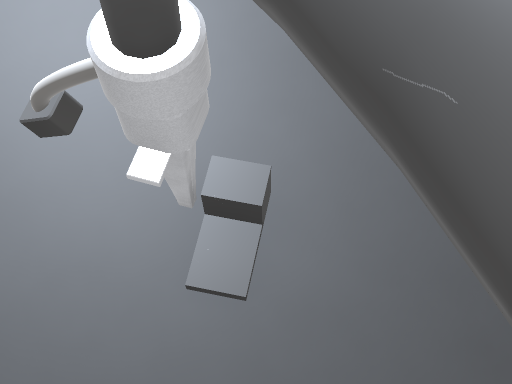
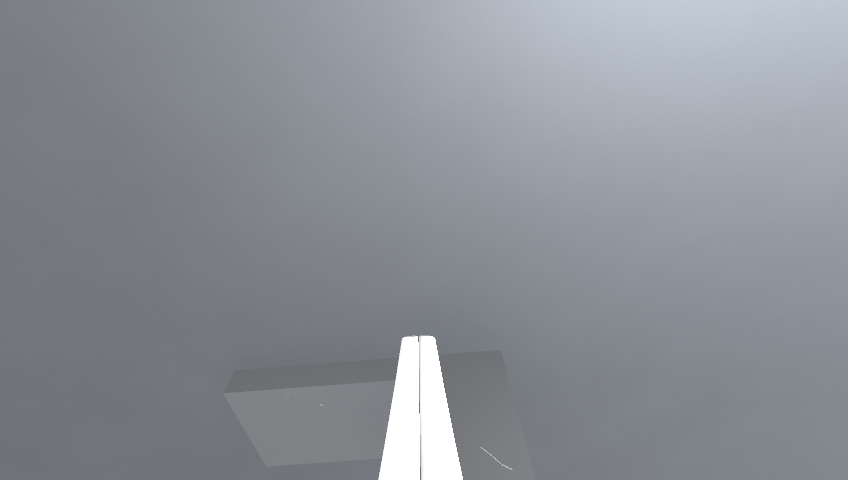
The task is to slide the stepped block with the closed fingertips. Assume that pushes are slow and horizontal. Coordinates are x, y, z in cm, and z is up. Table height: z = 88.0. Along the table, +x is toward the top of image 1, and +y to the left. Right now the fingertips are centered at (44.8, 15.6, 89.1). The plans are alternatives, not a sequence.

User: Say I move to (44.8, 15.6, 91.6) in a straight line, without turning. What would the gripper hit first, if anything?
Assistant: Nothing

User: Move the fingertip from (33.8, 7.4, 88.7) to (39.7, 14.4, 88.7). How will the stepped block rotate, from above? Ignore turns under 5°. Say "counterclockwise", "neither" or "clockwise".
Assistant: clockwise

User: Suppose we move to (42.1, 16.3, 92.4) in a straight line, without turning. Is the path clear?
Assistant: Yes.

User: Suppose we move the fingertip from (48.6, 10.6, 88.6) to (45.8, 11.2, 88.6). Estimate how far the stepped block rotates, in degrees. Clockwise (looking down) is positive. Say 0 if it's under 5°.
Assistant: 0
